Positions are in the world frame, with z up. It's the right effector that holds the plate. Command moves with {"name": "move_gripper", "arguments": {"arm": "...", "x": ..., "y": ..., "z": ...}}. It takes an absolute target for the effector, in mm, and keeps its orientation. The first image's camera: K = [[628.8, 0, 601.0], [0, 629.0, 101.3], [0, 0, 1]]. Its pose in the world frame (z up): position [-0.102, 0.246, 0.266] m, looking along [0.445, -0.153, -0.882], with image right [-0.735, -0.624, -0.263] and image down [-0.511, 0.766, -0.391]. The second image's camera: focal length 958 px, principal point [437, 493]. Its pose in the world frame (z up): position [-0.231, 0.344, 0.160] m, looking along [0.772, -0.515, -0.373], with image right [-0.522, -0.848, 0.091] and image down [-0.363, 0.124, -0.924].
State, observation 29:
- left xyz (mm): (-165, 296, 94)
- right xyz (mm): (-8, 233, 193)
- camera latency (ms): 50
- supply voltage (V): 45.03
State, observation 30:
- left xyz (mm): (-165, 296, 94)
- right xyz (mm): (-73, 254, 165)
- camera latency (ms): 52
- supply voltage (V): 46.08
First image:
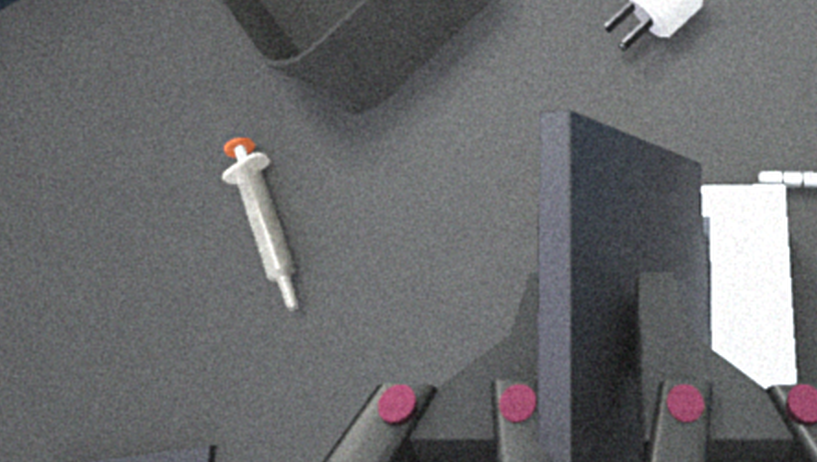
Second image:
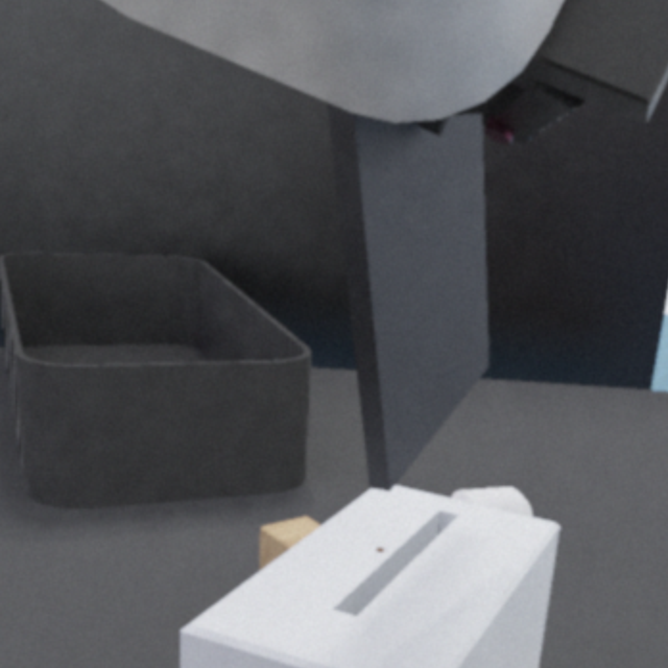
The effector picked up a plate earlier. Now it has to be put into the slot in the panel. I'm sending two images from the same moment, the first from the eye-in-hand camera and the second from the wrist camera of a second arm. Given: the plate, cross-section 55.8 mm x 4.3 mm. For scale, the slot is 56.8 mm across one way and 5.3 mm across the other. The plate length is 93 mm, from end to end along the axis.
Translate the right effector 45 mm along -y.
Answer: {"name": "move_gripper", "arguments": {"arm": "right", "x": -73, "y": 209, "z": 165}}
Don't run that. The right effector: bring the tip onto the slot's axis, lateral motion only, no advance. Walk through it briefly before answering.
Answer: Now at (-73, 254, 165)
Move by (-2, 7, 0)
x: -73 - 2 = -75
y: 254 + 7 = 261
z: 165 + 0 = 165
So: {"name": "move_gripper", "arguments": {"arm": "right", "x": -75, "y": 261, "z": 165}}
